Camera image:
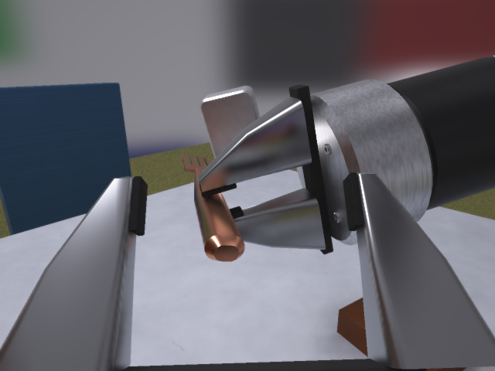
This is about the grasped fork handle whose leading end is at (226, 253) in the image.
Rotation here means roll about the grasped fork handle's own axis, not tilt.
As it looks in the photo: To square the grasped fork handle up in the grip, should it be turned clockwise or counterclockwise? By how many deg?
counterclockwise, 23.6°
